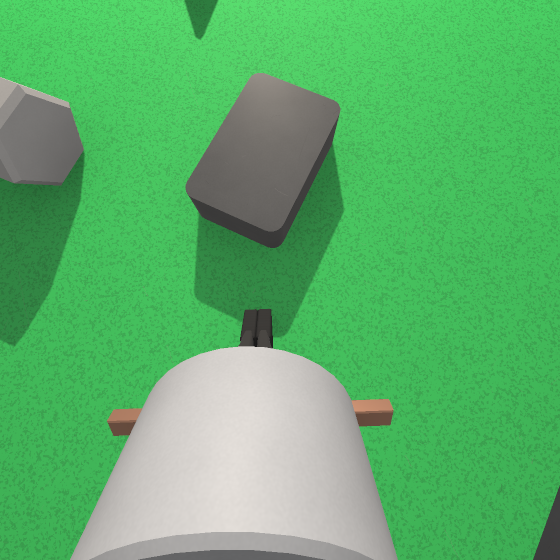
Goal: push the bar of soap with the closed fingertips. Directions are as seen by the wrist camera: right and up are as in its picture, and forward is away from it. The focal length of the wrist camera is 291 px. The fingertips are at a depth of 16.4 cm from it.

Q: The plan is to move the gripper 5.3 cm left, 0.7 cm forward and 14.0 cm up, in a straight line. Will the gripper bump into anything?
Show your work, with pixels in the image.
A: Path of the gripper's tip: (259, 323) to (170, 85)
Height above the table: 0.9 cm to 3.3 cm
After 5.4 cm, a finger hits the bar of soap at (236, 218).
Answer: Yes
